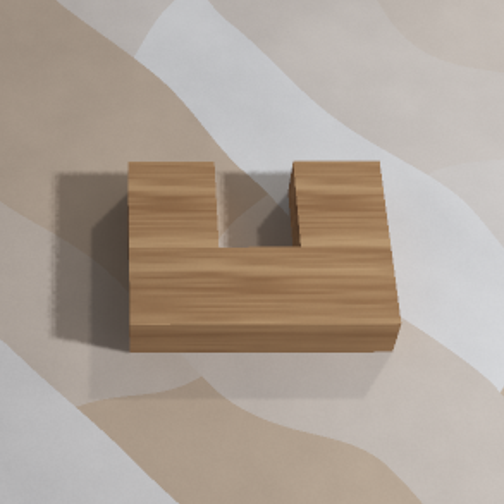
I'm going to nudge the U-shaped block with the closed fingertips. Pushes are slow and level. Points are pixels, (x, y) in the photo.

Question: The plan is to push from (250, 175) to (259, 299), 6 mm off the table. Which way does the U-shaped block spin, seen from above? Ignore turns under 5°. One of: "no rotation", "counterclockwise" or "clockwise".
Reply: no rotation
